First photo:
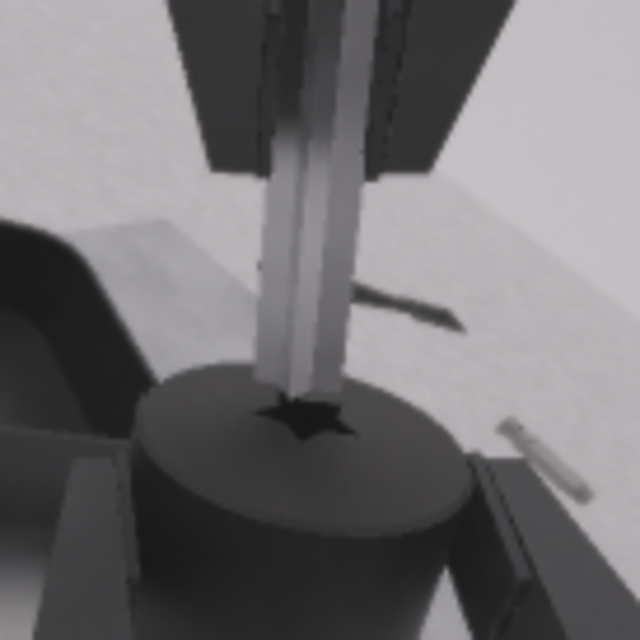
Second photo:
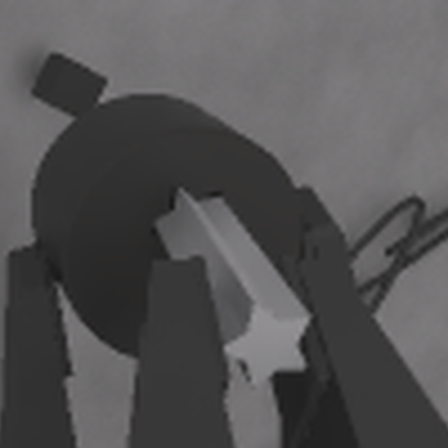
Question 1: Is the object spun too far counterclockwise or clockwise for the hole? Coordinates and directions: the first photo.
Clockwise
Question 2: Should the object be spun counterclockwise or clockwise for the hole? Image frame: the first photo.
Counterclockwise
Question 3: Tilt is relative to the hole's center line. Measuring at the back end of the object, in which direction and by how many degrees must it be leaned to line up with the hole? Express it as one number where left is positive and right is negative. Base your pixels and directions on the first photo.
-8°
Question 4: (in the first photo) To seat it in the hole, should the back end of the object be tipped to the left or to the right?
right
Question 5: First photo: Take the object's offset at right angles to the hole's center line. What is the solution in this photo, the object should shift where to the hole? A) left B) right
B
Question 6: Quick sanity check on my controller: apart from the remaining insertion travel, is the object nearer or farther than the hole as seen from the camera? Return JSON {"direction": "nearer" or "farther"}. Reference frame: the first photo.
{"direction": "farther"}
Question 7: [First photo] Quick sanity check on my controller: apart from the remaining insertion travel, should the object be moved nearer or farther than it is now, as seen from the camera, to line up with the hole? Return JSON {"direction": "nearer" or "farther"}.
{"direction": "nearer"}
